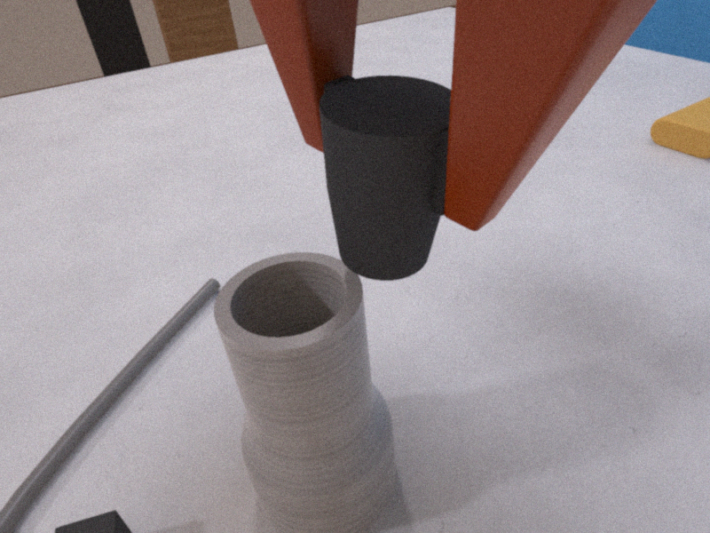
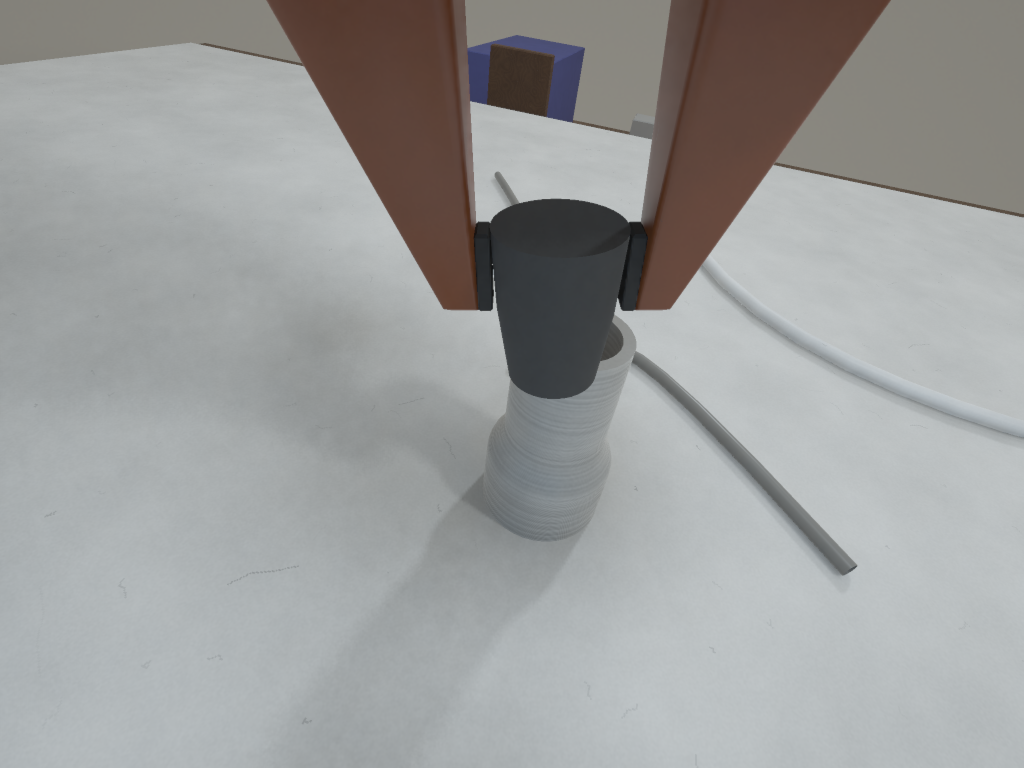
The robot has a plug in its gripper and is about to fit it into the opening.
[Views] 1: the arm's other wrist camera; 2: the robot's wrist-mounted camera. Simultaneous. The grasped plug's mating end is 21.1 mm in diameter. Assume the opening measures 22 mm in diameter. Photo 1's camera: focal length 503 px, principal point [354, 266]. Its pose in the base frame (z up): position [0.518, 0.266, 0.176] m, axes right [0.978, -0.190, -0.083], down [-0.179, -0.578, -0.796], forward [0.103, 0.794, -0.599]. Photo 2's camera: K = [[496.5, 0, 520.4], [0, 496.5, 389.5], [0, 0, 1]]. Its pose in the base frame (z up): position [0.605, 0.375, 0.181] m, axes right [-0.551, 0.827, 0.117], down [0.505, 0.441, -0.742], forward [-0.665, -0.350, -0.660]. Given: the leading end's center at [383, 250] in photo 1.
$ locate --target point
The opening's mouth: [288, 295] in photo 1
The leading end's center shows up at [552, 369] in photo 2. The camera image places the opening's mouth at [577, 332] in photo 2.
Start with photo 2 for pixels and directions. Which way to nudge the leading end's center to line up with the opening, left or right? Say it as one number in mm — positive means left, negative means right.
-3.5

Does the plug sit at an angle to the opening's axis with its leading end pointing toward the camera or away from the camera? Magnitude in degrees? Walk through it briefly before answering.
If it were straight, the plug would be seen about 52° from end-on
It's seen about 51° from end-on
Its tail end leans 52 - 51 = 1° toward the camera, so its leading end points away from the camera
=> Away, 1°

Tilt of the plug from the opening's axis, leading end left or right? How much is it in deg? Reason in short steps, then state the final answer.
Leading end at [552, 369]
20 mm back along its center line: [556, 279]
If it were straight, that would be at [570, 280]
The difference has a component of 13.2 px left
At about 5.79 px/mm, that's 13.2 / 5.79 = 2.3 mm
Its tail end leans asin(2.3 / 20) = 7° that way, so its leading end points right
=> Right, 7°

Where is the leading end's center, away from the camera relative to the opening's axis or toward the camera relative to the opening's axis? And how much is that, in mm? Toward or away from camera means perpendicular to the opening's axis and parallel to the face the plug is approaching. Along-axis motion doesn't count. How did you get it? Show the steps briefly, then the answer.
Photo 2: leading end at [552, 369], opening at [577, 332]
Photo 1: leading end at [383, 250], opening at [288, 295]
Let g be the gap along the axis, d the offset away from photo 2's camera, and s the offset to the right in photo 2
s ≈ -3.5 mm
In photo 2 it looks -8.2 mm out along the axis: 0.83 g + 0.55 d + 0.01 s = -8.2
In photo 1 it looks 19.8 mm across the axis (right is positive): -0.94 d - 0.34 s = 19.8
Solving: g = 3.3 mm, d = -19.8 mm
=> Toward, 19.8 mm
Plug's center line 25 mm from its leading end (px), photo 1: [389, 131]
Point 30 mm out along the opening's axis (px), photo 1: [256, 145]
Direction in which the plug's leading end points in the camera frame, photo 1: [0.00, 0.75, 0.67]
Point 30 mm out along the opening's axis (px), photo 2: [606, 205]
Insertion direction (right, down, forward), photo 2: [-0.12, 0.74, 0.66]
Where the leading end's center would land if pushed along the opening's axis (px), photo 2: [549, 382]
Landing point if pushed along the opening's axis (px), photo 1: [384, 263]

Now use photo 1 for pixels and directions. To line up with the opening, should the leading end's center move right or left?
Left

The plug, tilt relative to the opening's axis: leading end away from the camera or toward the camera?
Away

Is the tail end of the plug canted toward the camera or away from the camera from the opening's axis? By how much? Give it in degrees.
Toward, 5°
